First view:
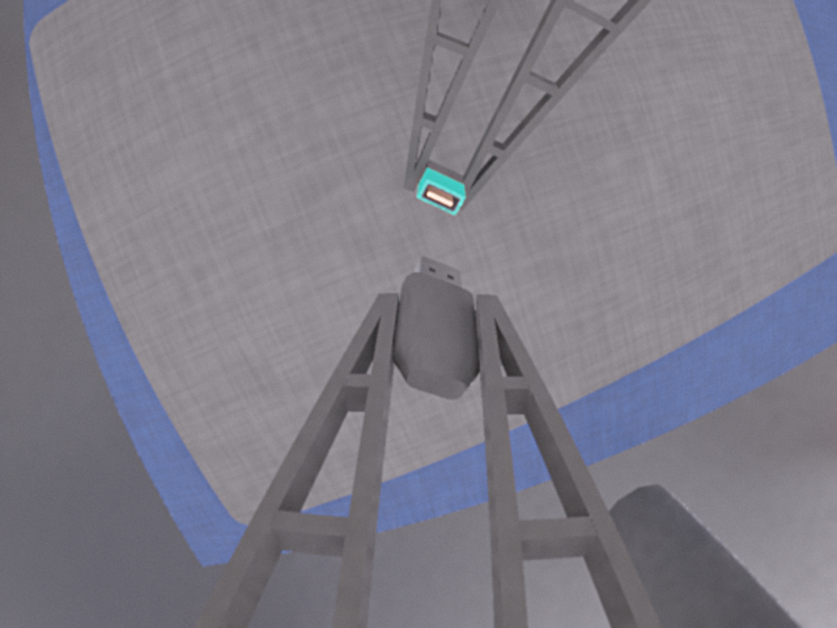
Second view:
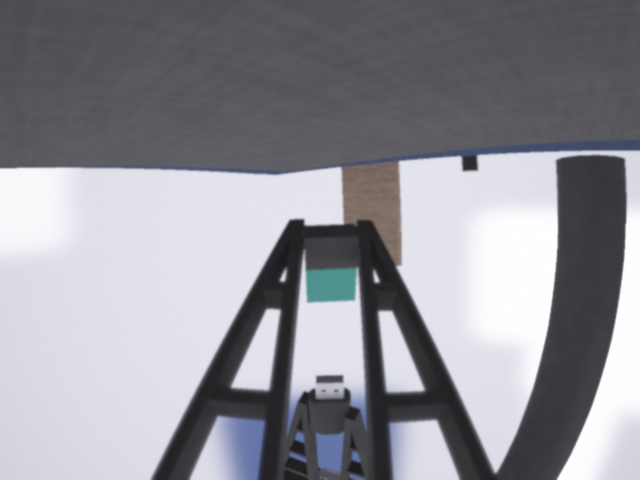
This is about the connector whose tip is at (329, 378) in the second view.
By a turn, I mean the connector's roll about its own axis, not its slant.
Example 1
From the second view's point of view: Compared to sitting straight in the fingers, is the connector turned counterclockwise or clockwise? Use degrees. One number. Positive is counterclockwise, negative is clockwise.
24.0
